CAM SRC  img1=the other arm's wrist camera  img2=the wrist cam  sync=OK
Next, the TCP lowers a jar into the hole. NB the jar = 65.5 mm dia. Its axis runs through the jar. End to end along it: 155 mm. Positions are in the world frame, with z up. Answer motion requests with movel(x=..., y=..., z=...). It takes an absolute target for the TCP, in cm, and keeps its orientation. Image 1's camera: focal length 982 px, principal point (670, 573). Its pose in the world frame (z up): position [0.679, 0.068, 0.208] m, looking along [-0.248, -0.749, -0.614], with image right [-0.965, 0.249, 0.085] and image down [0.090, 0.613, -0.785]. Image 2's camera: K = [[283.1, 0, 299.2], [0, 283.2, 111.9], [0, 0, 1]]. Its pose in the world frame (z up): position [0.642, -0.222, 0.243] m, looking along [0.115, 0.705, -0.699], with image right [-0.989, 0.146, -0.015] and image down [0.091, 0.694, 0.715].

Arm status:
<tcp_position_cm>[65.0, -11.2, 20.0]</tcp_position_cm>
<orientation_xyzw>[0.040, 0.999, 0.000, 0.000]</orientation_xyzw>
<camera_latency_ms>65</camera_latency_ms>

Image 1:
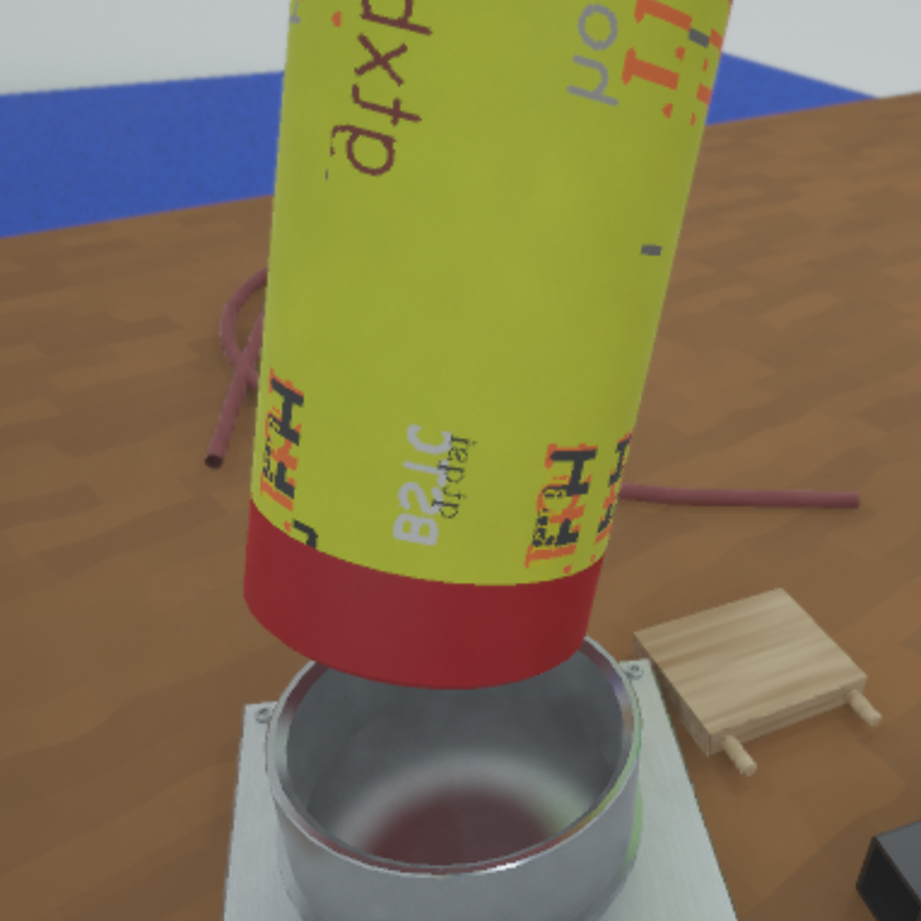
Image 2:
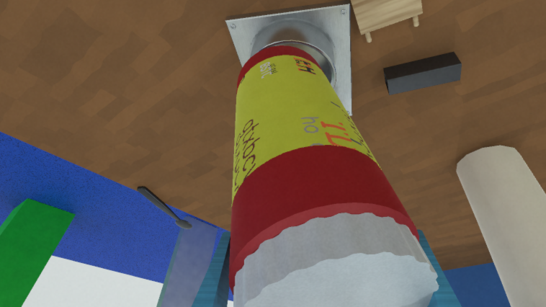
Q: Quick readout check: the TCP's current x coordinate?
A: 65.0 cm
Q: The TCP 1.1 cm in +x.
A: movel(x=66.1, y=-11.2, z=20.0)
